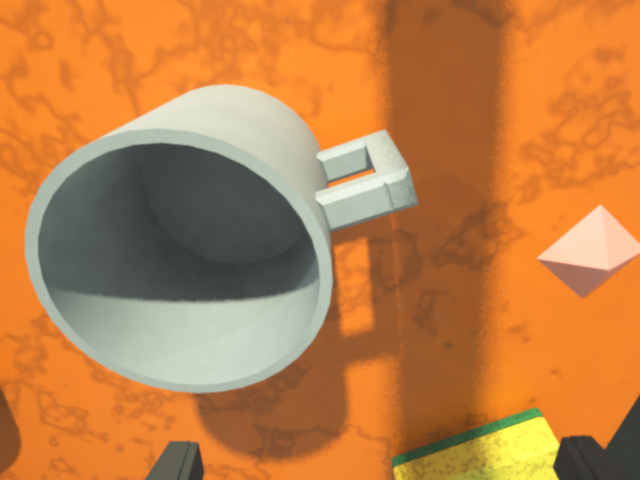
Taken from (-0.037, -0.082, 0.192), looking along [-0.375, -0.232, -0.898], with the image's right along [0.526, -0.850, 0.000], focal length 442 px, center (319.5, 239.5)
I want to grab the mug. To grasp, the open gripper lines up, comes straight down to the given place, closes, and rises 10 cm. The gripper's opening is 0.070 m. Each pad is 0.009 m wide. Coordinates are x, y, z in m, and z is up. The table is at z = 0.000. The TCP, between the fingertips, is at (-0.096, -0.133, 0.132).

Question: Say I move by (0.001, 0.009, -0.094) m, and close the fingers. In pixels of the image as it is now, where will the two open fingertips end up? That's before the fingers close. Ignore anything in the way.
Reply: (239, 231) and (421, 227)

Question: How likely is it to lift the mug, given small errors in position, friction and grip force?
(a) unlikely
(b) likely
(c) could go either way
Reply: b

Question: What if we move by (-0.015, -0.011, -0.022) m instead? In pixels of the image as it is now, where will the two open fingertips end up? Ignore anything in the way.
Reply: (235, 428) and (503, 424)

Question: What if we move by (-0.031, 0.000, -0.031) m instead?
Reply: (182, 423) and (425, 419)
